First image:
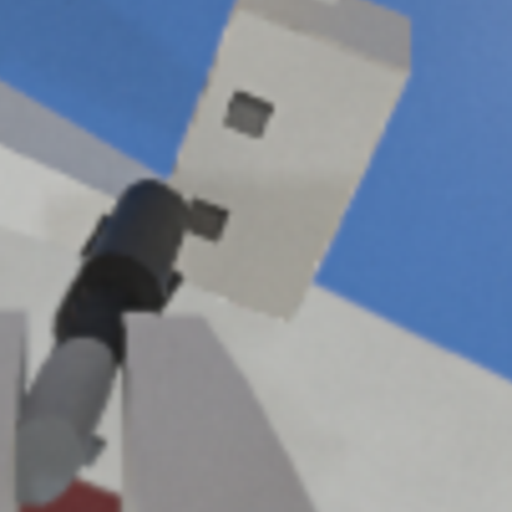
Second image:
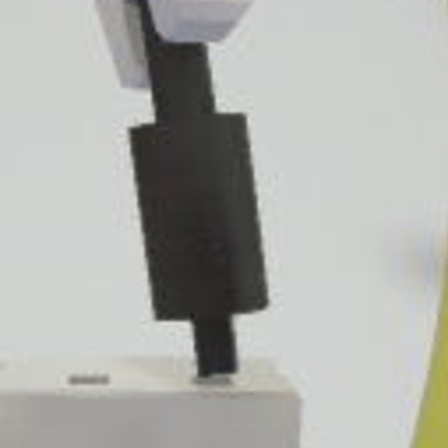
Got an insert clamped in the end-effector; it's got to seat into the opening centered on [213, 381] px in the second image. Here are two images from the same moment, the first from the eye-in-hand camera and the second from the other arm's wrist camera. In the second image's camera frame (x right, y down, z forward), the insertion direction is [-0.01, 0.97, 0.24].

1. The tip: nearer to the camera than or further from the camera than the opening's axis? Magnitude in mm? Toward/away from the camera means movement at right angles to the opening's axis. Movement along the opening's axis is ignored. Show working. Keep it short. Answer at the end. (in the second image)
The second image: tip at (218, 371), opening at (213, 381)
The first image: tip at (151, 211), opening at (205, 220)
Let g be the gap along the axis, d the offset away from the second image's camera, and s the offset to the right in the second image
s ≈ 0.7 mm
In the second image it looks 1.2 mm out along the axis: 0.97 g + 0.22 d = 1.2
In the first image it looks -6.9 mm across the axis (right is positive): 0.99 d - 0.14 s = -6.9
Solving: g = 2.8 mm, d = -6.9 mm
Answer: nearer, 6.9 mm

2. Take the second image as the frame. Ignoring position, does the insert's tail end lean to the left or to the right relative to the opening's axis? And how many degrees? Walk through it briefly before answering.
Tip at (218, 371)
30 mm back along its center line: (186, 120)
If it were straight, that would be at (224, 119)
The difference has a component of 37.9 px to the left
At about 8.63 px/mm, that's 37.9 / 8.63 = 4.4 mm
Its tail end leans asin(4.4 / 30) = 8° that way, so its tip points to the right
Answer: left, 8°
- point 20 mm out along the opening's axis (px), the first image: (176, 304)
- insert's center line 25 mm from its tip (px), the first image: (114, 292)
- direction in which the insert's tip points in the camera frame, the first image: [0.21, -0.36, 0.91]
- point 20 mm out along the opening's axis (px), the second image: (217, 225)
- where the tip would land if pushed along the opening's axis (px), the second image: (218, 393)
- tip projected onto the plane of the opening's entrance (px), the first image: (155, 200)

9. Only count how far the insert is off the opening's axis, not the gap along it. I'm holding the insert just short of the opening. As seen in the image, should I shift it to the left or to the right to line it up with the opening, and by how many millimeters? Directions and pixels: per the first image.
To the right, 7.0 mm

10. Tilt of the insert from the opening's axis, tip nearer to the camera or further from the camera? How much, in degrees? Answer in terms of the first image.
further, 8°

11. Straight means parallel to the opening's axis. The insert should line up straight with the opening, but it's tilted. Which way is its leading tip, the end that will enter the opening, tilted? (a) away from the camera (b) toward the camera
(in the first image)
a
